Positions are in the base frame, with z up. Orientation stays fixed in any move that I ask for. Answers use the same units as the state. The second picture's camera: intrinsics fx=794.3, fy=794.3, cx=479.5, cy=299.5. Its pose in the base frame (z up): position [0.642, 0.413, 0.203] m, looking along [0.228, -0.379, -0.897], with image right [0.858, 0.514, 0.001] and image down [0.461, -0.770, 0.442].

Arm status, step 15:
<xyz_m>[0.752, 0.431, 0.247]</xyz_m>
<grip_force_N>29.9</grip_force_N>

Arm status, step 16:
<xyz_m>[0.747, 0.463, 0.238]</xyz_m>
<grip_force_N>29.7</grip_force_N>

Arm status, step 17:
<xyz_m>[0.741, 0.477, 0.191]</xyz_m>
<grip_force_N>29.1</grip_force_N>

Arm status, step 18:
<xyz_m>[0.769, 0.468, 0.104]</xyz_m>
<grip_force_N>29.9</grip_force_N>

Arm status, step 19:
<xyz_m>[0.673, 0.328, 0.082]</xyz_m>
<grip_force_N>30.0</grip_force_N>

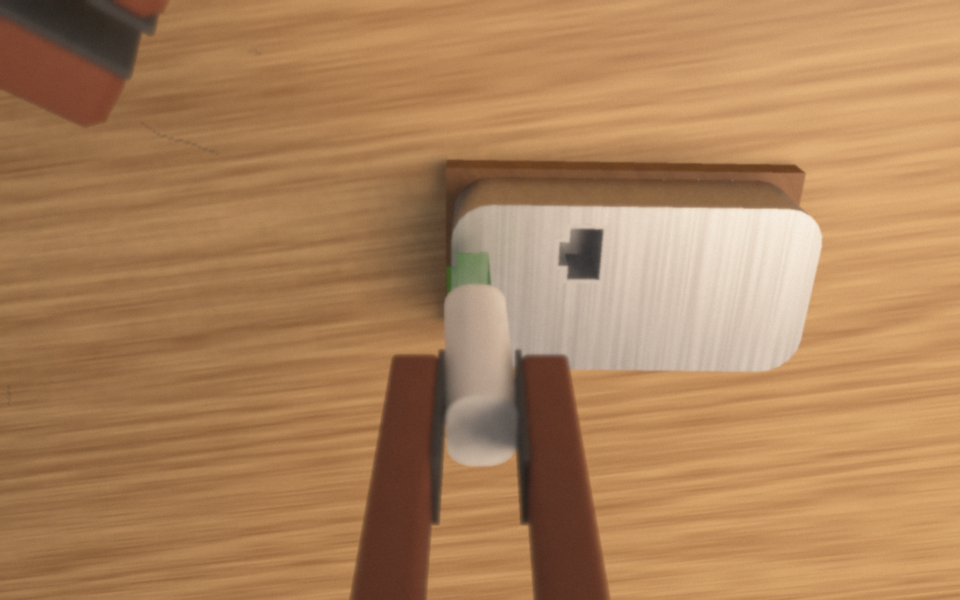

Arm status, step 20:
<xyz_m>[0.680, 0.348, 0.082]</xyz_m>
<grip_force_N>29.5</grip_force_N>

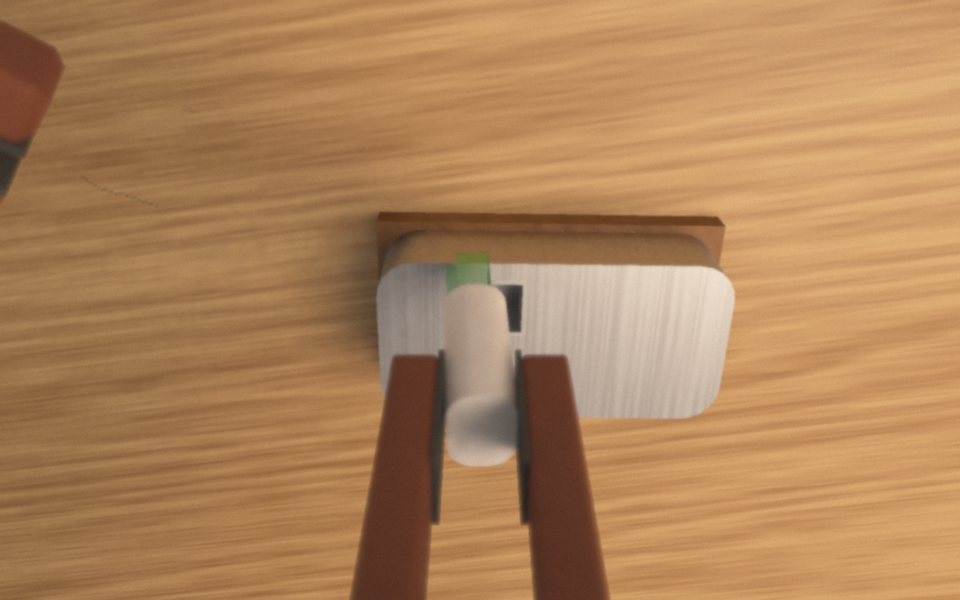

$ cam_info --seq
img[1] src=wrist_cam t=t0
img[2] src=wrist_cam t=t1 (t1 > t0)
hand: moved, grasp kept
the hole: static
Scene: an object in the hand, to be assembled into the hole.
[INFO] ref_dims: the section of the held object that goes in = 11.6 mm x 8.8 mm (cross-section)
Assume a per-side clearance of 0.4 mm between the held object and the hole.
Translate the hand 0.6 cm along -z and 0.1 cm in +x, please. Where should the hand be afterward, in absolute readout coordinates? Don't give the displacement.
[0.681, 0.348, 0.076]
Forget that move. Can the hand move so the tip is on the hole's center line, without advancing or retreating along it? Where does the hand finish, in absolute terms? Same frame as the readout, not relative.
[0.693, 0.341, 0.082]
